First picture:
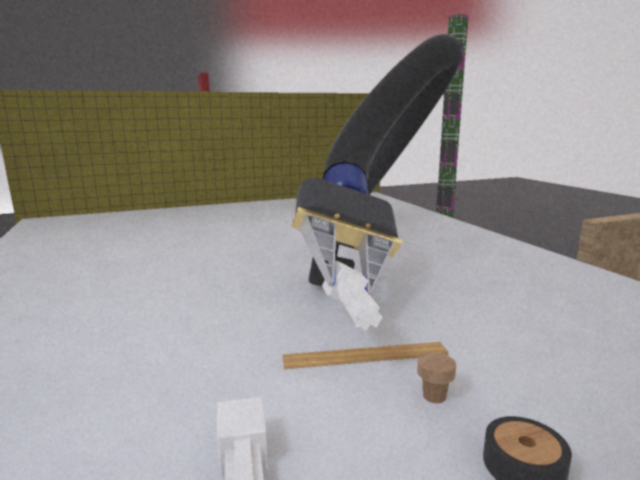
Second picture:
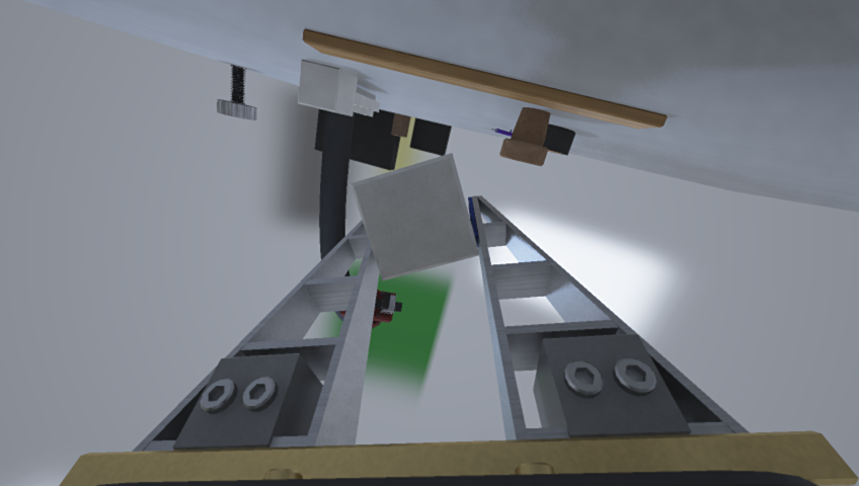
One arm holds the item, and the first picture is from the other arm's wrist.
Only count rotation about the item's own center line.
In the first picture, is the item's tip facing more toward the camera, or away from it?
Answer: toward
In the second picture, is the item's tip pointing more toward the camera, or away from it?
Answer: away
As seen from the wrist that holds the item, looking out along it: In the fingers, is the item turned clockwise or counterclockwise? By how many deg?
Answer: counterclockwise, 10°
